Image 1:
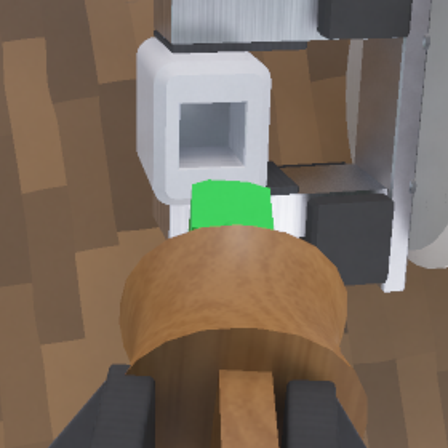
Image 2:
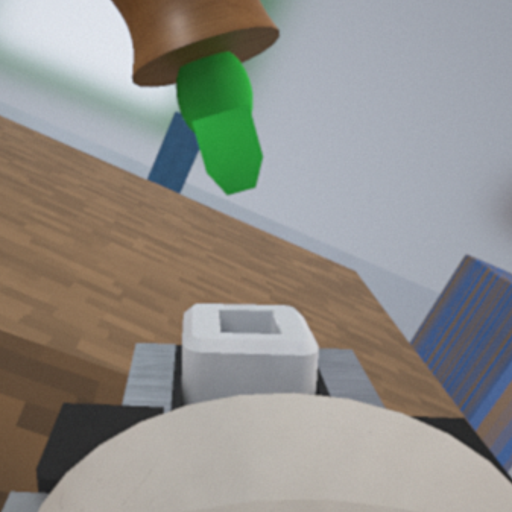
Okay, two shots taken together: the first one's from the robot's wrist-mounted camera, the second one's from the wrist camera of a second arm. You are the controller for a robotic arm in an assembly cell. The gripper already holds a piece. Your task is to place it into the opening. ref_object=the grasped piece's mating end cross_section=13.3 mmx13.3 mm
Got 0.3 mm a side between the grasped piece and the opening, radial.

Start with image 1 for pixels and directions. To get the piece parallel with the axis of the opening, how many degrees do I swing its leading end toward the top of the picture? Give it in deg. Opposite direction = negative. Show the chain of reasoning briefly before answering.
Leading end at [226, 196]
50 mm back along its center line: [236, 405]
If it were straight, that would be at [304, 319]
The difference has a component of 91.0 px toward the bottom of the picture
At about 6.57 px/mm, that's 91.0 / 6.57 = 13.9 mm
Its rear end leans asin(13.9 / 50) = 16° that way, so its leading end points toward the top of the picture
So: -16
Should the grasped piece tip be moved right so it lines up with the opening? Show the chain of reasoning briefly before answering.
Leading end at [226, 196], opening at [212, 135]
Gap along the axis ≈ 31.6 mm
Pushed straight in, it lands at [195, 146]
Its miss has a component of 17.2 px left
Scale that way ≈ 4.71 px/mm
Offset = 17.2 / 4.71 = 3.7 mm
So: yes
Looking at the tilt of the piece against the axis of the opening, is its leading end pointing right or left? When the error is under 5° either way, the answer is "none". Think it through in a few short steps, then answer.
Leading end at [226, 196]
50 mm back along its center line: [236, 405]
If it were straight, that would be at [304, 319]
The difference has a component of 59.8 px left
At about 7.21 px/mm, that's 59.8 / 7.21 = 8.3 mm
Its rear end leans asin(8.3 / 50) = 10° that way, so its leading end points right
So: right
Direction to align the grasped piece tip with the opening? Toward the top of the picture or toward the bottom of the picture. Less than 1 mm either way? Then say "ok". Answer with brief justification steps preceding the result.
Leading end at [226, 196], opening at [212, 135]
Gap along the axis ≈ 31.6 mm
Pushed straight in, it lands at [195, 146]
Its miss has a component of 10.5 px toward the bottom of the picture
Scale that way ≈ 4.61 px/mm
Offset = 10.5 / 4.61 = 2.3 mm
So: up
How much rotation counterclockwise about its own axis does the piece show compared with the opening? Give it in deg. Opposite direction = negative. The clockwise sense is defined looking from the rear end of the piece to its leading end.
-1
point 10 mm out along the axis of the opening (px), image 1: [222, 149]
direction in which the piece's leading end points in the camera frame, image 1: [0.01, -0.58, 0.82]
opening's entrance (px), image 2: [247, 320]
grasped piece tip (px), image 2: [240, 191]
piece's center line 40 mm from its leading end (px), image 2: [196, 29]
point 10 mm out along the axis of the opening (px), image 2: [249, 282]
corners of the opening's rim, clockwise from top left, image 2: [218, 308], [272, 309], [281, 333], [220, 332]
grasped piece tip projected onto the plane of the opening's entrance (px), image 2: [237, 314]
